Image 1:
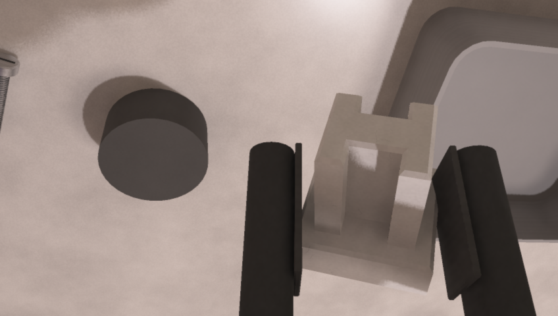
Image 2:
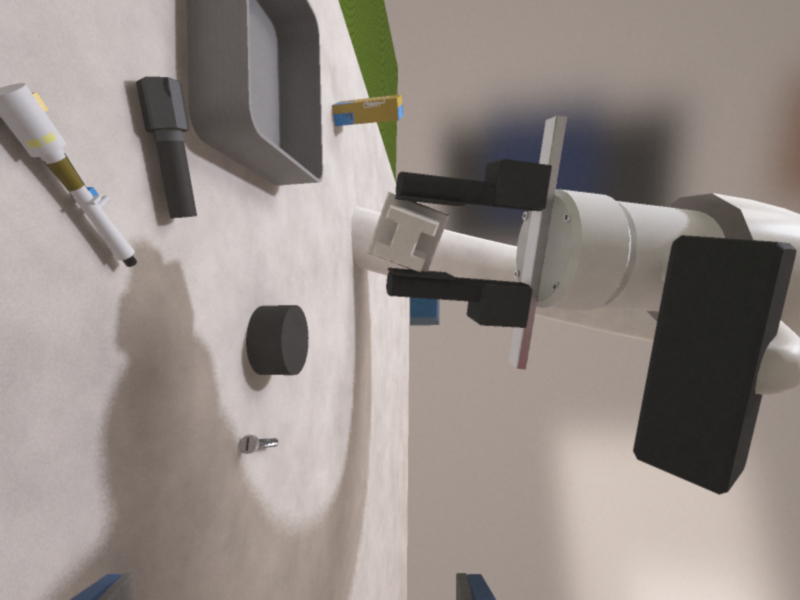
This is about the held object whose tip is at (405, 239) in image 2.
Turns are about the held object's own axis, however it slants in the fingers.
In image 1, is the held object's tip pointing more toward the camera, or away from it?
Toward
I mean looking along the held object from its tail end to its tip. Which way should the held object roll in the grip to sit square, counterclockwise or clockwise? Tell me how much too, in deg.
Clockwise, 15°
